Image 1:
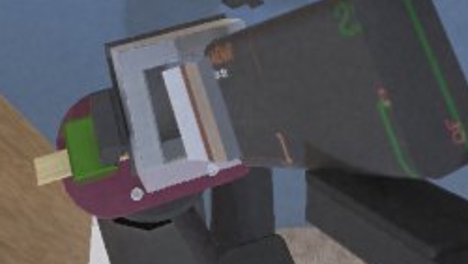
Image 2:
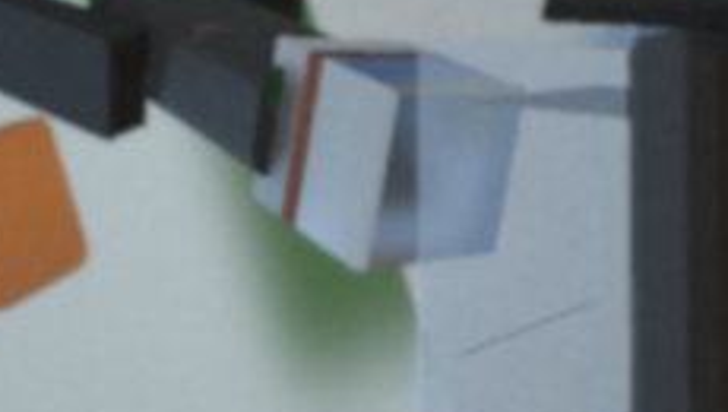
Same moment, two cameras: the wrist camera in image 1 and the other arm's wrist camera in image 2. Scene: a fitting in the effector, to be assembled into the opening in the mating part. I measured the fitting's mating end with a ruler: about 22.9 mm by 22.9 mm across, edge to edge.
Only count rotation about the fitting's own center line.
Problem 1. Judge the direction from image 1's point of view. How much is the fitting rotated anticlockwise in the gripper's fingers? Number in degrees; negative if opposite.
14

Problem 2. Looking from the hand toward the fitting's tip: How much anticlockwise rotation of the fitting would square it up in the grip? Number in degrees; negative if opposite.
-14

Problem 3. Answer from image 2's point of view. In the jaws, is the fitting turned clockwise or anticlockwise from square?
clockwise

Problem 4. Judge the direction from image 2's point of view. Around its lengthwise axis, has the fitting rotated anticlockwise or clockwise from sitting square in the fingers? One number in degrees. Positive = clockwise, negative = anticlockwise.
14

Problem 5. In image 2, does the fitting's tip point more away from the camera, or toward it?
toward
